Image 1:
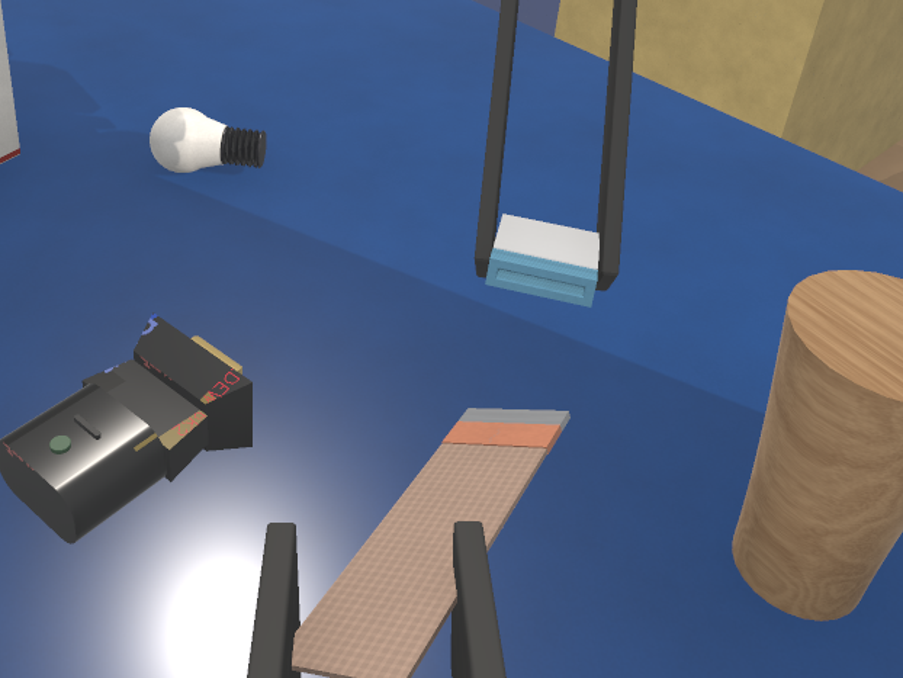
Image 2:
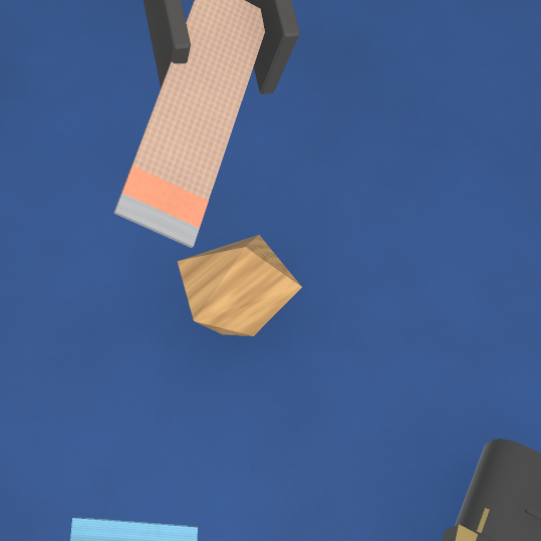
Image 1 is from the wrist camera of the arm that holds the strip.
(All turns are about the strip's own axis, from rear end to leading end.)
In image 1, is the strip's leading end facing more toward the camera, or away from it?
Away
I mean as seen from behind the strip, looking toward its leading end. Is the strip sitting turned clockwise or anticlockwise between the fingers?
Anticlockwise
